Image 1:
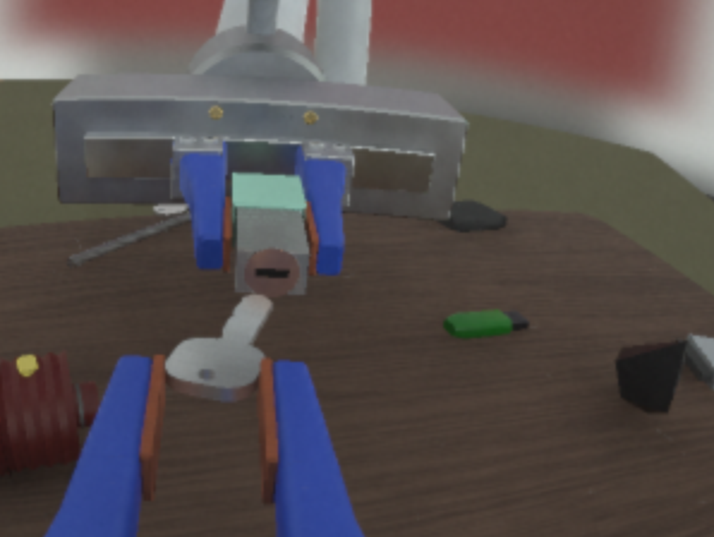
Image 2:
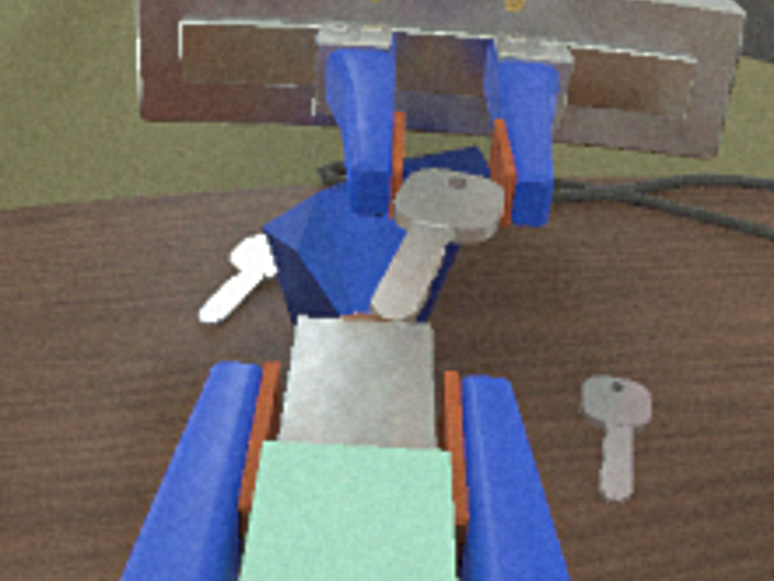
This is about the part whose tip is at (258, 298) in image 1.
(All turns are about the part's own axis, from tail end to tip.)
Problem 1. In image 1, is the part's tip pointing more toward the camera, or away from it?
away
